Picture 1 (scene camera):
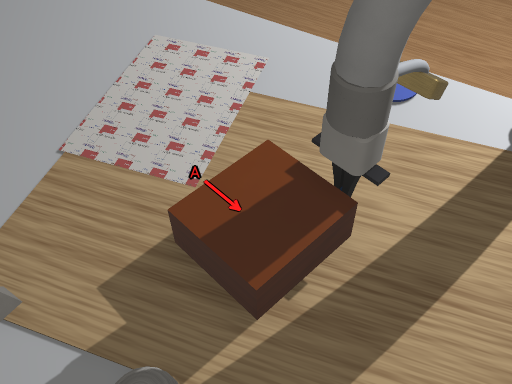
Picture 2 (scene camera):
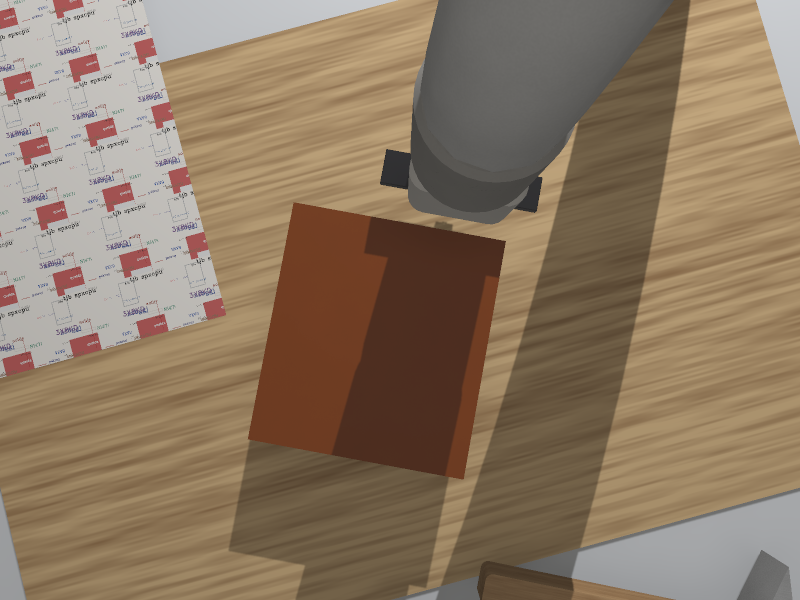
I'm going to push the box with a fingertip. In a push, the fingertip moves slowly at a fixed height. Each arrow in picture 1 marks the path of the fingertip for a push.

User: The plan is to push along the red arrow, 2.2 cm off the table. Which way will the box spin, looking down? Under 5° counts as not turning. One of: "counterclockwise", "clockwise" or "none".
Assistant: none
